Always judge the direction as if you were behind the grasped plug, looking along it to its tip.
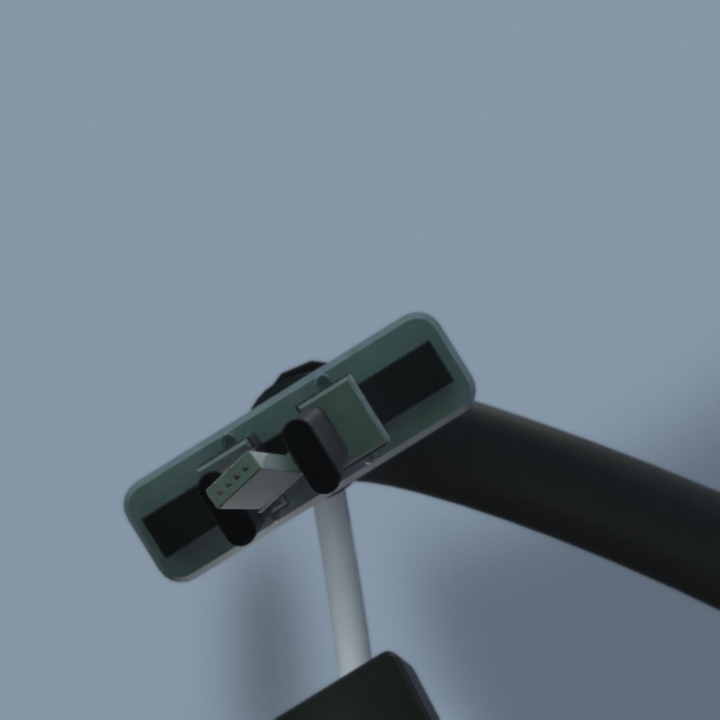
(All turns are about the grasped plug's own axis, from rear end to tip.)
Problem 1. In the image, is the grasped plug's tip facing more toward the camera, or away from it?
toward
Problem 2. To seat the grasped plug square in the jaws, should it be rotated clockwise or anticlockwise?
anticlockwise
